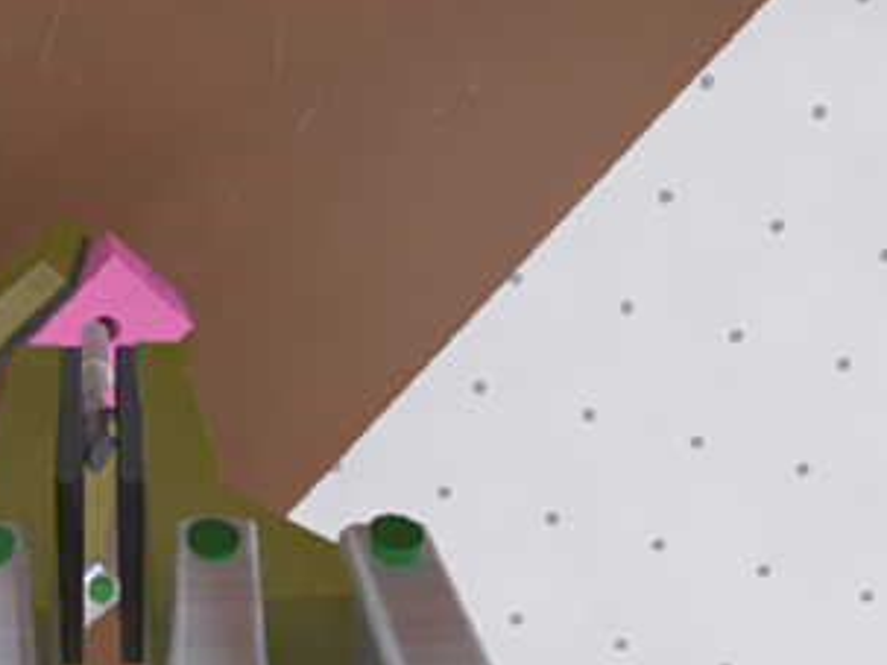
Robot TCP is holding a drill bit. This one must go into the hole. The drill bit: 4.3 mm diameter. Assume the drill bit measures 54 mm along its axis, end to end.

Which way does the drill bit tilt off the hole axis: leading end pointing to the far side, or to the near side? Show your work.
If it were straight, the drill bit would be seen about 17° from end-on
It's seen about 13° from end-on
Its tail end leans 17 - 13 = 4° to the near side, so its leading end points to the far side
So: Far side

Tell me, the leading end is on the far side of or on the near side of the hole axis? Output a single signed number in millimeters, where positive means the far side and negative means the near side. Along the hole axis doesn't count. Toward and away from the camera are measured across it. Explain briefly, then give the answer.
Leading end at (93,334), hole at (105,330)
Gap along the axis ≈ 9.0 mm
Pushed straight in, it lands at (92,317)
Its miss has a component of 13.8 px to the near side
Scale that way ≈ 6.01 px/mm
Offset = 13.8 / 6.01 = 2.3 mm
So: -2.3

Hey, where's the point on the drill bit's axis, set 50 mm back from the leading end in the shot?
(99,441)

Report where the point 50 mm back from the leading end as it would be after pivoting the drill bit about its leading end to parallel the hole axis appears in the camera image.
(102,472)

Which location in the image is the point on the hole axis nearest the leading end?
(106,347)
